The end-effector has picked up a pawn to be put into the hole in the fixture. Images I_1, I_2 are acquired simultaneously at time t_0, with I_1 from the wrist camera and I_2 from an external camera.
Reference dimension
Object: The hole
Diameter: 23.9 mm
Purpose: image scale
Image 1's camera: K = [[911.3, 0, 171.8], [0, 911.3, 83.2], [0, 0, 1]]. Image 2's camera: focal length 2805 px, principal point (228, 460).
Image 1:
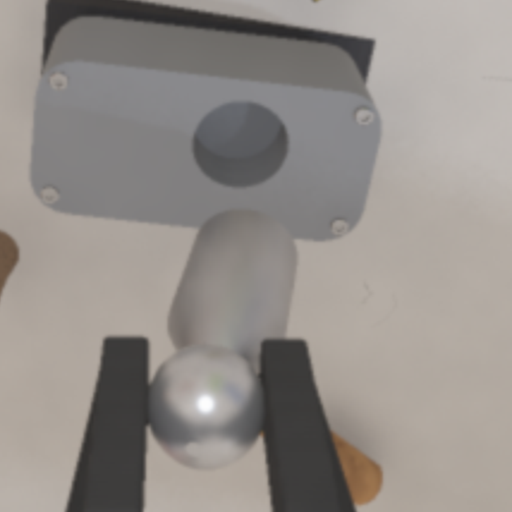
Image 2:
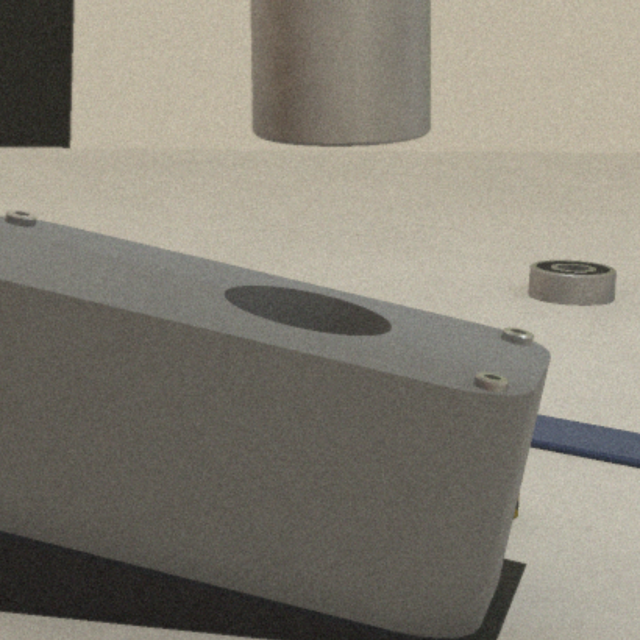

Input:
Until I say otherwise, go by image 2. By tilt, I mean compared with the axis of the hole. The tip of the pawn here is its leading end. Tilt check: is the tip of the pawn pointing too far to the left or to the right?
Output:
right
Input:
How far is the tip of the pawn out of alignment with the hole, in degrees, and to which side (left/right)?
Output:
12.0 degrees, right
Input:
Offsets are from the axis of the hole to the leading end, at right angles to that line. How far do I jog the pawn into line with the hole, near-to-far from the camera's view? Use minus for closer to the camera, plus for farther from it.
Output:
+13.5 mm
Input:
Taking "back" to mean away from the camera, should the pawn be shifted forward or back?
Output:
back
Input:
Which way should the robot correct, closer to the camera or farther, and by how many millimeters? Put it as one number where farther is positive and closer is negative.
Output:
+13.5 mm
